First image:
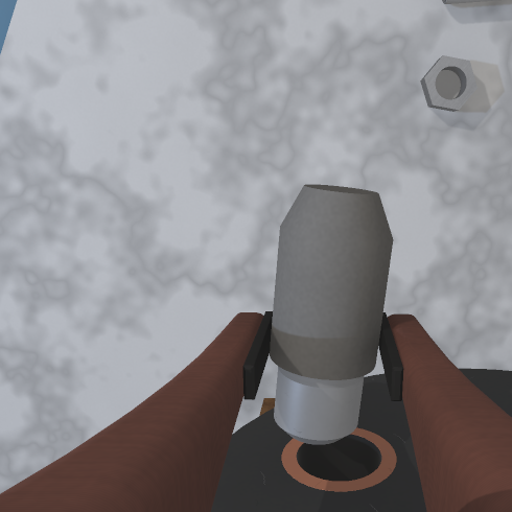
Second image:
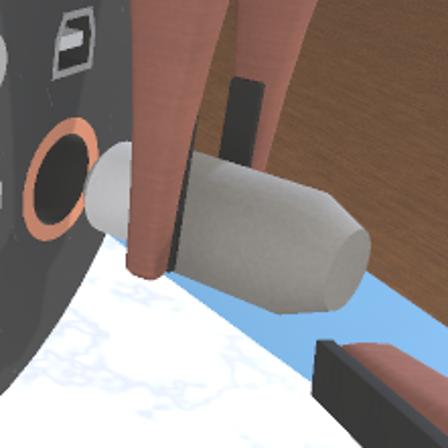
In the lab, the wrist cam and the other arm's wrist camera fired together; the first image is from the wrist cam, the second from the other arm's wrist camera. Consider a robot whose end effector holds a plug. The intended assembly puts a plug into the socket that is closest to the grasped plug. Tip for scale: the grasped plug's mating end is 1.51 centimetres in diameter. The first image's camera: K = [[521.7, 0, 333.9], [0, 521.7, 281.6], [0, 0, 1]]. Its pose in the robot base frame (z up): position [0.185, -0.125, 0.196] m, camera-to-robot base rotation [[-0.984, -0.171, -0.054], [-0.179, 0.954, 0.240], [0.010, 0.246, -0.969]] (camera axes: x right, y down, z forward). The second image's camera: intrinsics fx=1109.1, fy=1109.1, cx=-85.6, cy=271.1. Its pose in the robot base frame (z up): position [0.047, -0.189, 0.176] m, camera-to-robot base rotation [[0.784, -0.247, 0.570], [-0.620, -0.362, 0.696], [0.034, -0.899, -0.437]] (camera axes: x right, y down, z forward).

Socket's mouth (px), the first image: [339, 455]
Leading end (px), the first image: [314, 428]
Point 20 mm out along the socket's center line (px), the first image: [340, 353]
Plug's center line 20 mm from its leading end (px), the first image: [326, 323]
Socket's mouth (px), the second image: [61, 179]
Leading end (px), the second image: [104, 182]
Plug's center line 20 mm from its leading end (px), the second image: [207, 220]
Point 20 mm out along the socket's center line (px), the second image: [168, 214]
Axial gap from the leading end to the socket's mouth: 5.4 mm
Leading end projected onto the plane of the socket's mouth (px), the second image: [77, 173]
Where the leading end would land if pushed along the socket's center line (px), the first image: [314, 454]
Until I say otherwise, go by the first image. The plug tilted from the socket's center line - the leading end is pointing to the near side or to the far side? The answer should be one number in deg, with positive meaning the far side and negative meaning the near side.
0
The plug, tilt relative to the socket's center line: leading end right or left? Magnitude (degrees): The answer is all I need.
6° left
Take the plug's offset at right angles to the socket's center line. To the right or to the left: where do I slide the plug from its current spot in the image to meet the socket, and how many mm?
To the right, 4.5 mm
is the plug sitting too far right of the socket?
no
